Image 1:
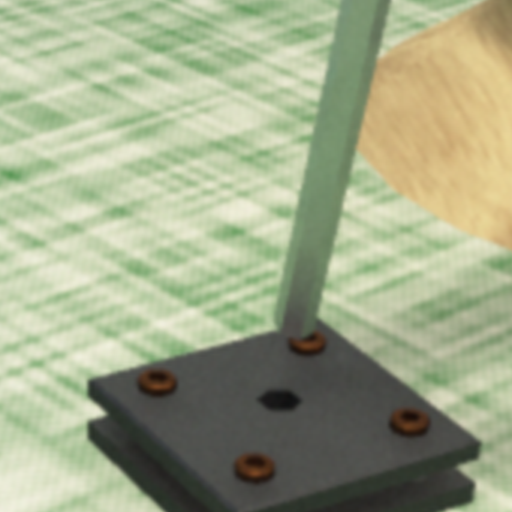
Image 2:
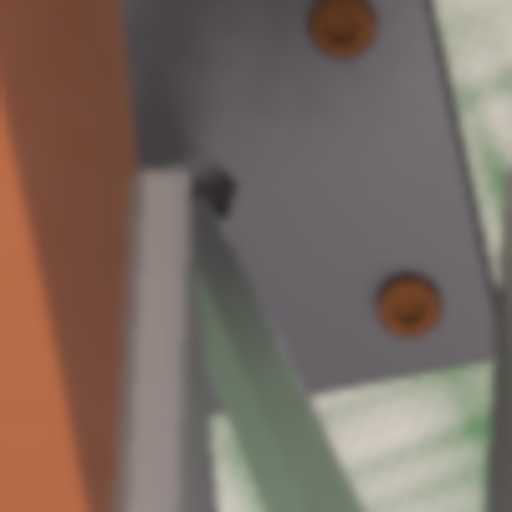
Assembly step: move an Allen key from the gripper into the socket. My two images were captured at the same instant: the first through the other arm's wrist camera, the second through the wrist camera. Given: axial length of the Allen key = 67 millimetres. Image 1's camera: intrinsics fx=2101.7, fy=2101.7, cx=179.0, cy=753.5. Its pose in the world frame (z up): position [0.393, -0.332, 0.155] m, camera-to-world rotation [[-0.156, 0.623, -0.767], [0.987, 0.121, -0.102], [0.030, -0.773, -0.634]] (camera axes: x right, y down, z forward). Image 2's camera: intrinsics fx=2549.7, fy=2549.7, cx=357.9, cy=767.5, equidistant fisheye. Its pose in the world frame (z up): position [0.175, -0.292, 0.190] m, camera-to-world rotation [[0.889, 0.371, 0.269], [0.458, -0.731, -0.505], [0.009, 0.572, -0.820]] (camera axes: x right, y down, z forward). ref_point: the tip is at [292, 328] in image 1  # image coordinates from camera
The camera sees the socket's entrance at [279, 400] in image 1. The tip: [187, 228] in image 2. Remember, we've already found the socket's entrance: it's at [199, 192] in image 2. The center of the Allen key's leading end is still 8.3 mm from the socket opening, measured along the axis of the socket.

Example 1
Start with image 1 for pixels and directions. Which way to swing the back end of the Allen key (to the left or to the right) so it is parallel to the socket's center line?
Left

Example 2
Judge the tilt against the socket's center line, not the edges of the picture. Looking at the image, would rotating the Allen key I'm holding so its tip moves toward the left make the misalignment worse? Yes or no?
Yes

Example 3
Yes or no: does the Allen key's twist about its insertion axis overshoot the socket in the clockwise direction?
Yes

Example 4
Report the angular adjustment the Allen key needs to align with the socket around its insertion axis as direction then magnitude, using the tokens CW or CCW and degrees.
CCW 12

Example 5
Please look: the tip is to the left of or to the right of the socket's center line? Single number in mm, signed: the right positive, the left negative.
0.8

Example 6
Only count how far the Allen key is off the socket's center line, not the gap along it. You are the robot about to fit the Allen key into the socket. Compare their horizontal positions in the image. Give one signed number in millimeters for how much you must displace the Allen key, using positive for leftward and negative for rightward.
+0.8 mm

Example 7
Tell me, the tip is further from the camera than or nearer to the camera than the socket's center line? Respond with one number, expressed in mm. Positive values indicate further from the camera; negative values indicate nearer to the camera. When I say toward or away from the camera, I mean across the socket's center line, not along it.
0.7

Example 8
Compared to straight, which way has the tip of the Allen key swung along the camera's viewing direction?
Away from the camera

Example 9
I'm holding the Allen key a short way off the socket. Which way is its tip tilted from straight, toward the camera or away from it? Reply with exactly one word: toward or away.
away
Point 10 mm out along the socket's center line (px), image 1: [285, 316]
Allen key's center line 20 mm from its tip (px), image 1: [329, 166]
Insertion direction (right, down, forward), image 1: [-0.03, 0.77, 0.63]
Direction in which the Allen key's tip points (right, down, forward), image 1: [-0.14, 0.64, 0.75]
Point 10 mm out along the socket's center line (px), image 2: [191, 255]
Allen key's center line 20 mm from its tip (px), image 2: [244, 354]
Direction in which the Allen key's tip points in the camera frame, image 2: [-0.21, -0.52, 0.83]
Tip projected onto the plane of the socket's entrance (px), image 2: [194, 177]
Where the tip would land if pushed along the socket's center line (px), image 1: [287, 397]

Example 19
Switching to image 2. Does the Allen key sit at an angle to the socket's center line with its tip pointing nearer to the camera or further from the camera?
Further

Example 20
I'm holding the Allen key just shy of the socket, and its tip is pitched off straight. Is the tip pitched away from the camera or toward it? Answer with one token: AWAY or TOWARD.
AWAY
